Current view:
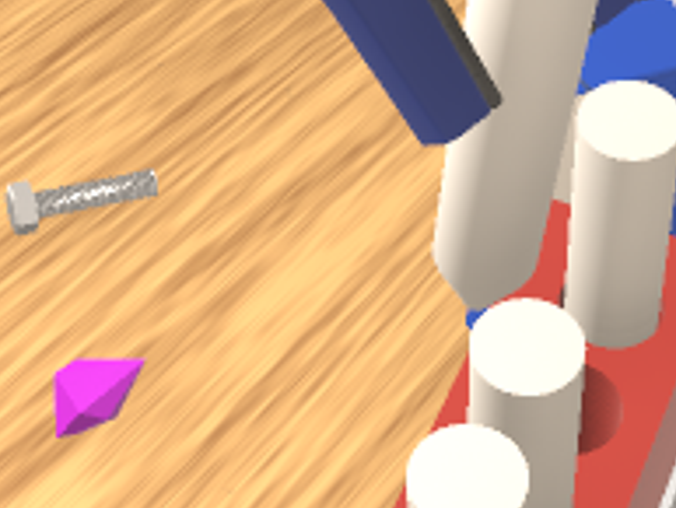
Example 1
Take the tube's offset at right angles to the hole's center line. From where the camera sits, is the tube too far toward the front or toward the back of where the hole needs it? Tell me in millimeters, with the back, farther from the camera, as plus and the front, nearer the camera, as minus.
+7.3 mm
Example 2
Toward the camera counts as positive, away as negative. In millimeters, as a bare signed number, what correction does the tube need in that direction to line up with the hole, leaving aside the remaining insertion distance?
7.3
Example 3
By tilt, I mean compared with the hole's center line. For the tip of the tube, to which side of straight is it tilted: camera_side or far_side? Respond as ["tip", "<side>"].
["tip", "far_side"]
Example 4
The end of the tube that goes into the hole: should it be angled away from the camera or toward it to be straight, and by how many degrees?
Toward the camera, 5°
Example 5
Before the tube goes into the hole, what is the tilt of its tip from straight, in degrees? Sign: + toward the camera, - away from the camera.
-5°
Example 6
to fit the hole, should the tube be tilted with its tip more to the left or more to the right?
right
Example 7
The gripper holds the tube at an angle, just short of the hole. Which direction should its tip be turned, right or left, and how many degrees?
Right, 5 degrees
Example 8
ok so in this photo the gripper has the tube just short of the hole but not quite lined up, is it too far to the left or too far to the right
too far to the left
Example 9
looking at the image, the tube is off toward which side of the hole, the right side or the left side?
the left side
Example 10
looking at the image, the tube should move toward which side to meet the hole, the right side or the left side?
the right side
